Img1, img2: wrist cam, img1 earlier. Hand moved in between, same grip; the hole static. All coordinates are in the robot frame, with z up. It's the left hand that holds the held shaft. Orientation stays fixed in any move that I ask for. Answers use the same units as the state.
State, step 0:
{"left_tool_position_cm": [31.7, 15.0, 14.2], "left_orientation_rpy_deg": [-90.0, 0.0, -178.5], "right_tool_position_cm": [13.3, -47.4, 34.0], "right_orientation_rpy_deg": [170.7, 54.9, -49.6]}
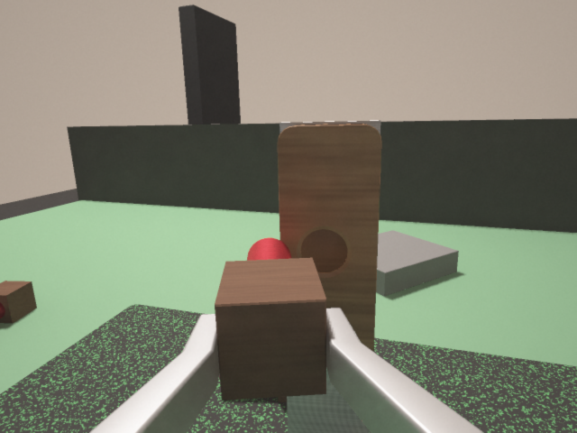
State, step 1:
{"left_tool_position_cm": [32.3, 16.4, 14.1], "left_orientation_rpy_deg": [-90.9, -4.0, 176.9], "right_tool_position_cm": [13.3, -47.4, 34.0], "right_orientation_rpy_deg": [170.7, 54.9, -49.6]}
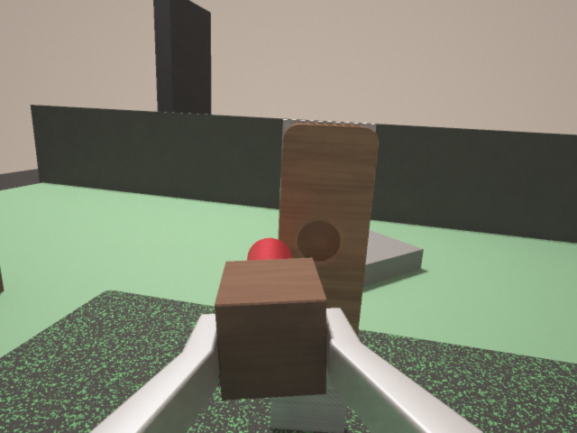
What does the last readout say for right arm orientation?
[170.7, 54.9, -49.6]
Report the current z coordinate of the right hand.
34.0 cm
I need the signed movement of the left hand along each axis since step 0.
[0.6, 1.4, -0.1]
